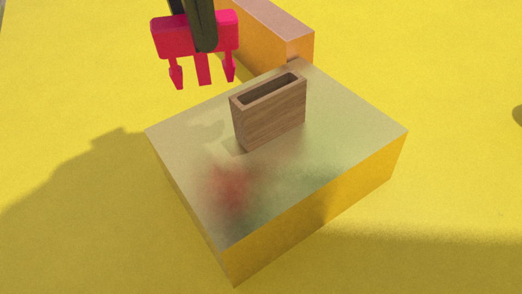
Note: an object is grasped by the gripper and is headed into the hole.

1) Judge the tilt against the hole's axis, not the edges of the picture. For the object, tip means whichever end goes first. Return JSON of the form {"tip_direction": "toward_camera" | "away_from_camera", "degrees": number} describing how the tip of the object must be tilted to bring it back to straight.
{"tip_direction": "toward_camera", "degrees": 12}
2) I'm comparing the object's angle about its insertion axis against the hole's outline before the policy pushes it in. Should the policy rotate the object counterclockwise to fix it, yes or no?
Yes.
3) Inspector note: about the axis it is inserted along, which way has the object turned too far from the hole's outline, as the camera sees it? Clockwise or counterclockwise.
clockwise
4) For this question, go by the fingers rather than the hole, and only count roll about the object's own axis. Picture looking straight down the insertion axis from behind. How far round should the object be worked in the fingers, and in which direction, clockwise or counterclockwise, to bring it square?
22° counterclockwise
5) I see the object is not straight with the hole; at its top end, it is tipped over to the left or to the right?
It is tipped to the right.
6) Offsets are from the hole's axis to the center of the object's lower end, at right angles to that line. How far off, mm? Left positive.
30.6 mm
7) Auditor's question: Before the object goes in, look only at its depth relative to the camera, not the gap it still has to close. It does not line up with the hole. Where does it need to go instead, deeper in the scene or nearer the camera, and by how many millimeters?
Nearer the camera, 10.8 mm
